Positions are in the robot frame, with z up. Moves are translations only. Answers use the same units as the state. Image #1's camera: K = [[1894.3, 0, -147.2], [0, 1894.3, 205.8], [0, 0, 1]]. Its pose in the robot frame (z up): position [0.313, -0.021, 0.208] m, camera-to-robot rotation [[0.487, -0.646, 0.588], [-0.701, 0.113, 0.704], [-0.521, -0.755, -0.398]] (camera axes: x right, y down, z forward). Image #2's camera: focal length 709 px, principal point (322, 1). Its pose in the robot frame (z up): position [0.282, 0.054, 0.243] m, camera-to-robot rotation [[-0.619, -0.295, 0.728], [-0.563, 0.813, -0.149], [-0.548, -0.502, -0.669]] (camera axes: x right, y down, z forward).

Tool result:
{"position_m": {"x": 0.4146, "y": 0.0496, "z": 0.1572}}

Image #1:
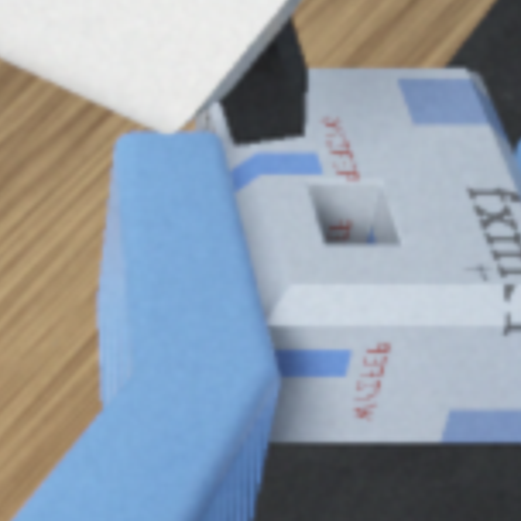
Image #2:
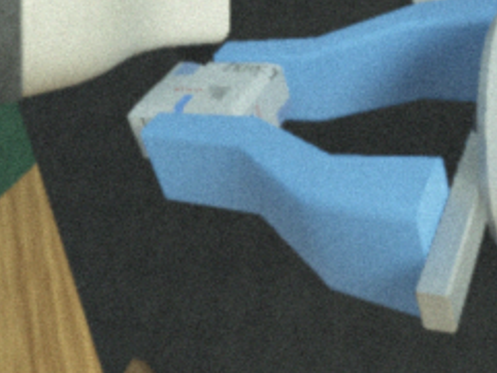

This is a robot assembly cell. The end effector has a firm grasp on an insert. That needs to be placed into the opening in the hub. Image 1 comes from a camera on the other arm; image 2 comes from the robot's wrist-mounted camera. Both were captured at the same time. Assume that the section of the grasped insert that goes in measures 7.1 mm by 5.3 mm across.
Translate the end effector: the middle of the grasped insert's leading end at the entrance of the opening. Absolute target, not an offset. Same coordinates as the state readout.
{"x": 0.4258, "y": 0.0557, "z": 0.1385}
